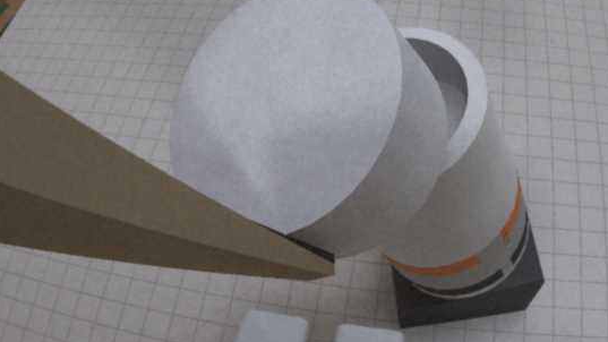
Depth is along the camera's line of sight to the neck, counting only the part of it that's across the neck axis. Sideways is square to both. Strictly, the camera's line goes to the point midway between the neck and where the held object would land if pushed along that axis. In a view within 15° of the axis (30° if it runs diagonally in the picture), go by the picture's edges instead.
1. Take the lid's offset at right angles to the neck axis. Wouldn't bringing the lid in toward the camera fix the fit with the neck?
No

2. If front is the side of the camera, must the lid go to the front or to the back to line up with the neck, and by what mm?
To the back, 6.2 mm.

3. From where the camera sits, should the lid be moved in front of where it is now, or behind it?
behind

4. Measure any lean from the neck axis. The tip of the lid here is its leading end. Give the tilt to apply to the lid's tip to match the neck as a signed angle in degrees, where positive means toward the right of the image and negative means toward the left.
-9.9°

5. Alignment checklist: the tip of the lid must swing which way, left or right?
left

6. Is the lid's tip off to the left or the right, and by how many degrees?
The right, 9.9°

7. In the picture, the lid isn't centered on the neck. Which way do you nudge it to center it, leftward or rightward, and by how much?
Rightward, 15.2 mm

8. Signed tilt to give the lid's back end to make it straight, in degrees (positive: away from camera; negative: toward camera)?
+6.0°

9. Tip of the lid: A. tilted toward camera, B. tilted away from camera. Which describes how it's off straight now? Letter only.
B
